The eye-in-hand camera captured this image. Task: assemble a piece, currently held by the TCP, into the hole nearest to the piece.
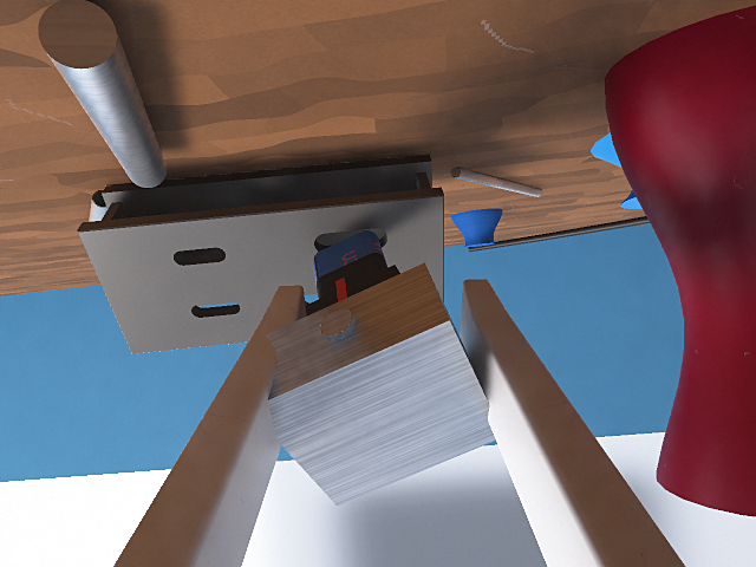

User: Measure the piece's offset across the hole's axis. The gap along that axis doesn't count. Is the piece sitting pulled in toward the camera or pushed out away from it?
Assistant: Pushed out away from the camera, 0.9 mm.

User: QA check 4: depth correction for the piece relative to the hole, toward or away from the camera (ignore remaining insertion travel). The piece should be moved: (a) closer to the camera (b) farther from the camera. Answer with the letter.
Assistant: a

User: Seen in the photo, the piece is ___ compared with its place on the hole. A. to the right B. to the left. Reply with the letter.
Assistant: B

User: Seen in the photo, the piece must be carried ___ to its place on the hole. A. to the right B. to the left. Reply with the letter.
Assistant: A

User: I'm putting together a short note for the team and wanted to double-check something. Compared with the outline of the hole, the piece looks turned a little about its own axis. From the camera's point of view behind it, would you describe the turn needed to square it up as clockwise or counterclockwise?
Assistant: Clockwise

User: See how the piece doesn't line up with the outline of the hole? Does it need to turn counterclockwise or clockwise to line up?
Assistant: clockwise

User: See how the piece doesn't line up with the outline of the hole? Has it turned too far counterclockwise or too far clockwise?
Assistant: counterclockwise

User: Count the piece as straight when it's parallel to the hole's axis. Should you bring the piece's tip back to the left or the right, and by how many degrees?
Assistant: The right, 5°

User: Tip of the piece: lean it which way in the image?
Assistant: Right

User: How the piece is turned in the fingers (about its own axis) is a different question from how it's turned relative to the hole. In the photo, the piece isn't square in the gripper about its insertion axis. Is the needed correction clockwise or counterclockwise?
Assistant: Clockwise

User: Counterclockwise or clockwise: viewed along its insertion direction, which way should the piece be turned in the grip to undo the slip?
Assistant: It should be turned clockwise in the grip.

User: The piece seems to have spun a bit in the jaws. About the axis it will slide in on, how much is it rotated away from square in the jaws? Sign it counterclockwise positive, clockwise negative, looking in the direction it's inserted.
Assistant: 21°
